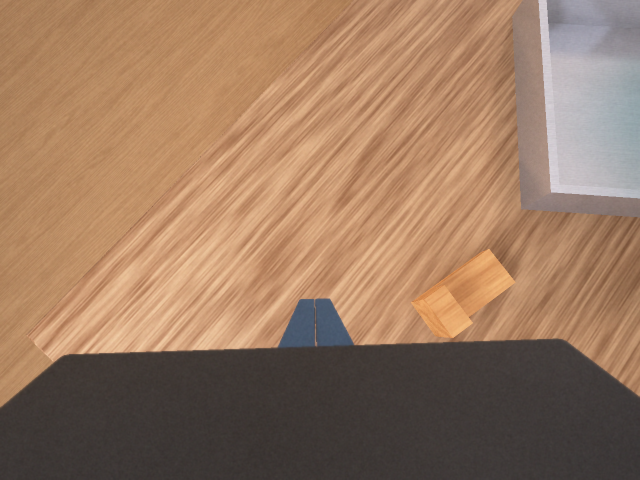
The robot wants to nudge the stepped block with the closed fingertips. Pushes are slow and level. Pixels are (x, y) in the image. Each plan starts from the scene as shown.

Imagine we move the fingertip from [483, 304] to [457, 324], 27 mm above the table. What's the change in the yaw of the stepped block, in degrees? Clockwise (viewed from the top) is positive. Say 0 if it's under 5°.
18

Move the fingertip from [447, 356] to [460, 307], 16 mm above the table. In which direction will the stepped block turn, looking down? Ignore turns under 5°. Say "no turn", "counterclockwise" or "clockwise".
clockwise

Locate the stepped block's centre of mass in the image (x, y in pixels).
[457, 297]

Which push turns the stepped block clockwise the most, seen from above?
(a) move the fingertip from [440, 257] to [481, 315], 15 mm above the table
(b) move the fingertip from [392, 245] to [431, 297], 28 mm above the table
(a)

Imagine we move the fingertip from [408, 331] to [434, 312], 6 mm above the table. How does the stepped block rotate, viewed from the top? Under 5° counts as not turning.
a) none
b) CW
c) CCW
a

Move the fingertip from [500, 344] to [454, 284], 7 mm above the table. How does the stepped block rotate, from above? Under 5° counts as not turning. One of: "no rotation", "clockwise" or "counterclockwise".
counterclockwise
